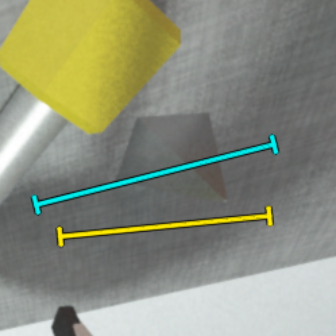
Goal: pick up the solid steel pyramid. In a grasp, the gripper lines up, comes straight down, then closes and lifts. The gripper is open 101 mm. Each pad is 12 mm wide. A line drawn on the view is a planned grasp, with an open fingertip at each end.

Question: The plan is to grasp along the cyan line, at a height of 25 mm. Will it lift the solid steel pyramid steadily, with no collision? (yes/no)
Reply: yes
